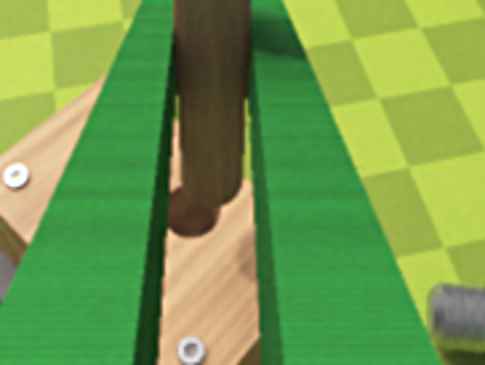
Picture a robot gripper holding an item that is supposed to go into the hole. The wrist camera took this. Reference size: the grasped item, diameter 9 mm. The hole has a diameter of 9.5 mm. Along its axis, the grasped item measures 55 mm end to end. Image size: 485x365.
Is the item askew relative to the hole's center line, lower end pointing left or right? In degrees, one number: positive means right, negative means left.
0

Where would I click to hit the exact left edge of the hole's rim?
(161, 211)

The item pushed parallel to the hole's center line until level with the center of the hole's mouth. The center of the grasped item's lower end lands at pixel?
(211, 234)

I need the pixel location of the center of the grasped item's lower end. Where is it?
(211, 179)

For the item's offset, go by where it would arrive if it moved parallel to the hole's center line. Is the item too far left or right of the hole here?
right

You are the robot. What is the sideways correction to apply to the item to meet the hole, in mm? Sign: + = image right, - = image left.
-3.2 mm

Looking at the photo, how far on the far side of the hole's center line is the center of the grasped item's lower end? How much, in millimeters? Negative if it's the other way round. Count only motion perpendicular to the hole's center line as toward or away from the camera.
-4.1

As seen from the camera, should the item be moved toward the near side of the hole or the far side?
far

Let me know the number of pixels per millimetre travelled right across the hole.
6.3

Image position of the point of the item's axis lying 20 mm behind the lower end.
(212, 93)

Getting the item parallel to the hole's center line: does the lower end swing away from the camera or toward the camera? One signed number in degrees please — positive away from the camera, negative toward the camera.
0

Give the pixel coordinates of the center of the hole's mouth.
(191, 210)

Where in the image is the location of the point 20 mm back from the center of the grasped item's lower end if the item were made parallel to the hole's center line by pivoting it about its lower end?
(212, 93)

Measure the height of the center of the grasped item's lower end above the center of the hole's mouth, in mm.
15.8 mm

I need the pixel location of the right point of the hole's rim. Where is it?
(220, 209)

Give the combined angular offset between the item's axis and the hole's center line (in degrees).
0°
